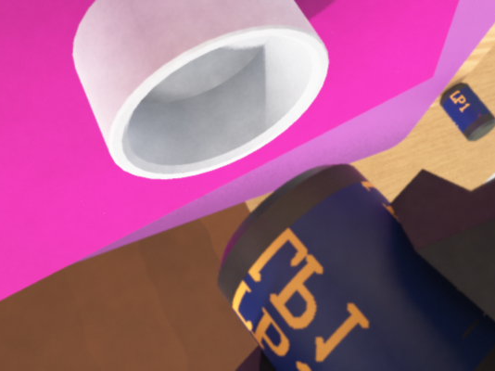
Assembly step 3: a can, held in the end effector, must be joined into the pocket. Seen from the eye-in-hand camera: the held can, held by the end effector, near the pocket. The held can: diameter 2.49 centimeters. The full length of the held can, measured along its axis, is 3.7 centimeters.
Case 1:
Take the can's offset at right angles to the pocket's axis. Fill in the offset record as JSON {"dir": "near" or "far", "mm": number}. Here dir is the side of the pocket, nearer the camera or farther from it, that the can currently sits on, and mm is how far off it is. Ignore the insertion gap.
{"dir": "near", "mm": 2}

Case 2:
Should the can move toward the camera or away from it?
away

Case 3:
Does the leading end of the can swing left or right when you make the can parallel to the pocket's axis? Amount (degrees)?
right, 11 degrees

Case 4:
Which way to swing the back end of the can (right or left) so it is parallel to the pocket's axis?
left

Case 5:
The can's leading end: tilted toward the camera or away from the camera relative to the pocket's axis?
away

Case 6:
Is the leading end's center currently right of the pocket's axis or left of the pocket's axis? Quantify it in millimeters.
left, 1 mm

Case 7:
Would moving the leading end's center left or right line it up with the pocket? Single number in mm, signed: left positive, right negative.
-1

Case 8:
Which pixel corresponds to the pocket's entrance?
(229, 111)

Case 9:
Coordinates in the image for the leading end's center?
(283, 219)

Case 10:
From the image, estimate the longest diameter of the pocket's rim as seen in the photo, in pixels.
203 px

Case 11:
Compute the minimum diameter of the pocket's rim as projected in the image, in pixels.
99 px

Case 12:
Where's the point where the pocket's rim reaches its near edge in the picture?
(201, 60)

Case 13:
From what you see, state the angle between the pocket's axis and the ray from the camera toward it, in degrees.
61 degrees

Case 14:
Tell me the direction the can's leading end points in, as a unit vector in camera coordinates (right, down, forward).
[-0.66, -0.62, 0.43]

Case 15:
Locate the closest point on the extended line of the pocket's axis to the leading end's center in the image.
(289, 220)

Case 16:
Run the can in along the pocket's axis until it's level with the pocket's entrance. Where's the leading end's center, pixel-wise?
(222, 107)

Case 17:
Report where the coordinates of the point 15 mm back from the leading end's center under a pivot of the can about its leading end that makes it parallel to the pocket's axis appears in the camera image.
(336, 317)
